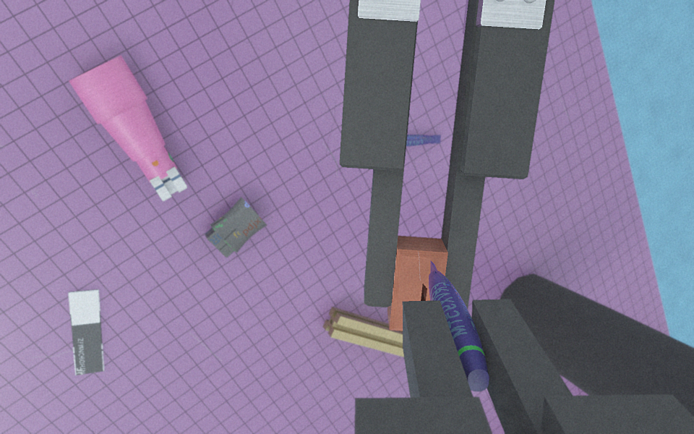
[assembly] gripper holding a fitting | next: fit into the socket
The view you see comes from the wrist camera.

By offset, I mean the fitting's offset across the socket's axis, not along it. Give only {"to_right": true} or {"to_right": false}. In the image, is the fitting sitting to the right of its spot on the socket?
{"to_right": true}
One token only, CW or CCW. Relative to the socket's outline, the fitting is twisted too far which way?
CCW
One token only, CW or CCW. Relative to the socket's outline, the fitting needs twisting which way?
CW
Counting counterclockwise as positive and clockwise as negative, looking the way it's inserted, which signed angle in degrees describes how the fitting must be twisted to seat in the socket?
-6°
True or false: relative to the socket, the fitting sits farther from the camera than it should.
False
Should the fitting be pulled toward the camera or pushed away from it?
pushed
